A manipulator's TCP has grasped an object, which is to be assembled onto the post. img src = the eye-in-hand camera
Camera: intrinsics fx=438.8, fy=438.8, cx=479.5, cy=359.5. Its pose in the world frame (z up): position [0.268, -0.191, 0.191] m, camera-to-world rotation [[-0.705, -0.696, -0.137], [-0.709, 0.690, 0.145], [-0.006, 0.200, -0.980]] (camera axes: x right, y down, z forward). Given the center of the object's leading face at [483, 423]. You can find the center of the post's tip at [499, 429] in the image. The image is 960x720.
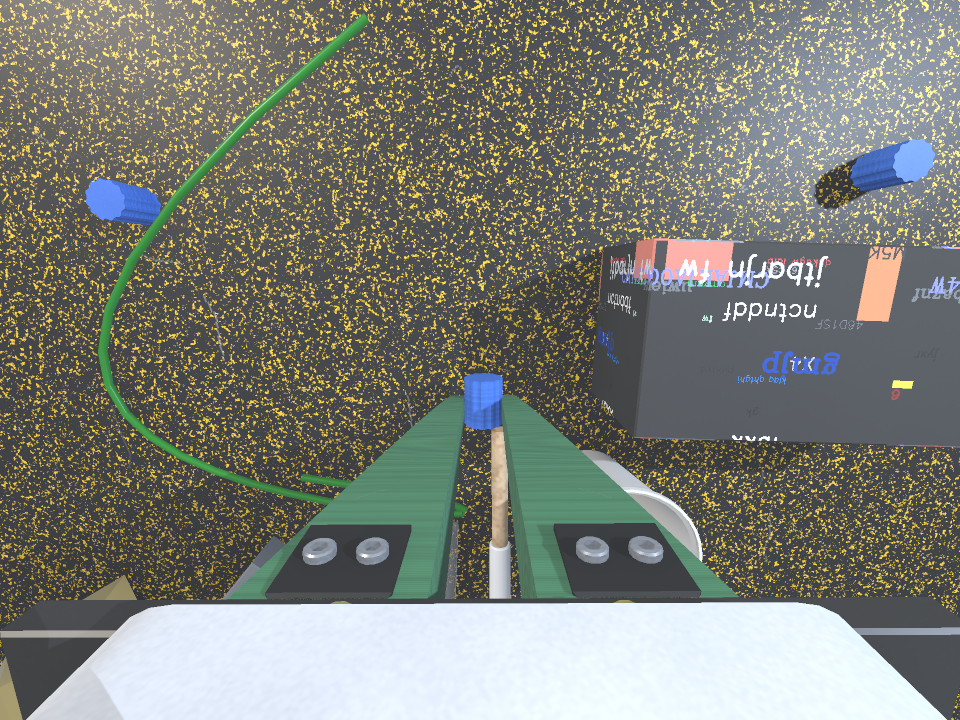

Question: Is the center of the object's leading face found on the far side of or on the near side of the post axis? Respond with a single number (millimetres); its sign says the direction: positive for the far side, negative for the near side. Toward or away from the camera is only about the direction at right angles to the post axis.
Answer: 0.6
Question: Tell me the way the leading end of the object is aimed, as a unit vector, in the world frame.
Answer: [-0.71, 0.70, 0.01]
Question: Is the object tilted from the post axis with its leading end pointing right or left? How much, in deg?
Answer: 0°
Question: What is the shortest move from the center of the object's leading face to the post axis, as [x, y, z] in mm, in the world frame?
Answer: [-4.5, -4.7, 0.7]
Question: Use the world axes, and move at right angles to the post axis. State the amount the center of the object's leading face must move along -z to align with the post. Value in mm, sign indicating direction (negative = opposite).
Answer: -0.7
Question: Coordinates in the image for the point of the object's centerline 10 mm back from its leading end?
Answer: [483, 399]
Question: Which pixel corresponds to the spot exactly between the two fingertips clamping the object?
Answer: [482, 400]
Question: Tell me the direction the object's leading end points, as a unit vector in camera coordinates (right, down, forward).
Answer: [0.00, 0.98, 0.19]
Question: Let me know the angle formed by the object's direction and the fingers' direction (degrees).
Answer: 90
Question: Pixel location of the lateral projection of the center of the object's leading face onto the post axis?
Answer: [499, 423]
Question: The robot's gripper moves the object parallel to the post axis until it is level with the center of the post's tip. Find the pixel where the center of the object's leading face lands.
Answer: [483, 428]
